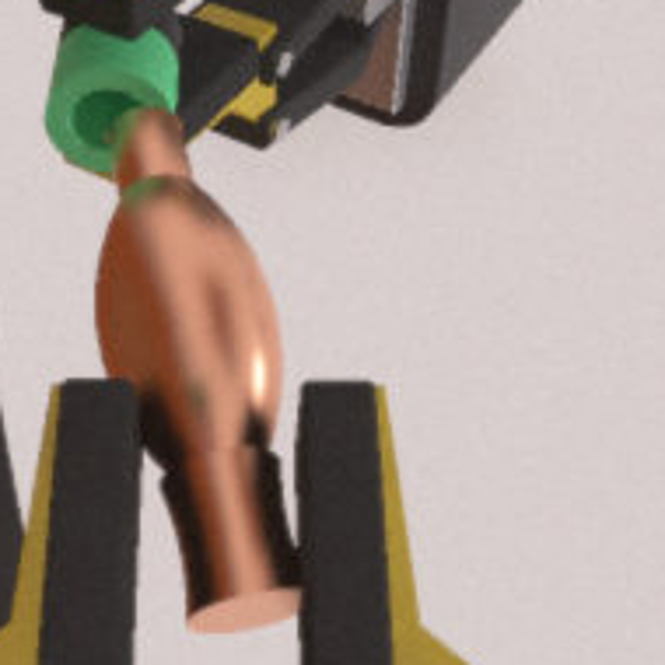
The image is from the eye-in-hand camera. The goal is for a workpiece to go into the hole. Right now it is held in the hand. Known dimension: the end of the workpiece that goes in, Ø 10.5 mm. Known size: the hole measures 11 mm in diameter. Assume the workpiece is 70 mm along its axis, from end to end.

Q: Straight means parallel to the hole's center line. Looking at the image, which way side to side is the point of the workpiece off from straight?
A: Left

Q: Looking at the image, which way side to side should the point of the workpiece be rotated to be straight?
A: Right

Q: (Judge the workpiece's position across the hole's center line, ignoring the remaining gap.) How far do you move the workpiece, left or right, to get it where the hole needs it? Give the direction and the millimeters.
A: 5.0 mm left

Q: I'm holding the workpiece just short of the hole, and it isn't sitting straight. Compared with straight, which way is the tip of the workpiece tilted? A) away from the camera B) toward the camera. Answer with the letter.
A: B

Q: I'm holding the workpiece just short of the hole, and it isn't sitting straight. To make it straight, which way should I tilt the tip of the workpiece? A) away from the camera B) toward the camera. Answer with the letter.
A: A
